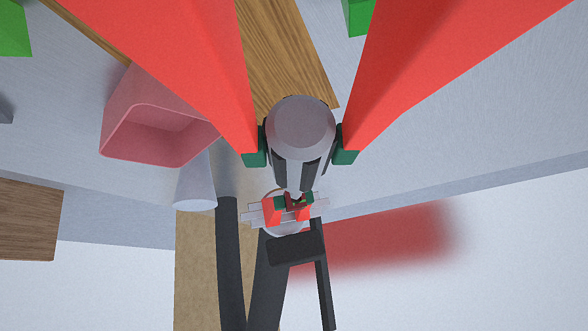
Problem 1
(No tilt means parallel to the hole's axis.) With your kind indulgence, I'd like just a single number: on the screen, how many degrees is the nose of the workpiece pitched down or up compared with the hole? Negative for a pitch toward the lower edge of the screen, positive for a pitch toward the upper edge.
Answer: -5°
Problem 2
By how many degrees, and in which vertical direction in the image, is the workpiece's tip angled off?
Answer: 5° down
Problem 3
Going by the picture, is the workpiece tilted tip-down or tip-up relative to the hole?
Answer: tip-down
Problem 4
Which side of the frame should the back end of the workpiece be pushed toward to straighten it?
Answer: Right
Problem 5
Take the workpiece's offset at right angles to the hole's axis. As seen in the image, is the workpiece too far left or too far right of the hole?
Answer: Too far left
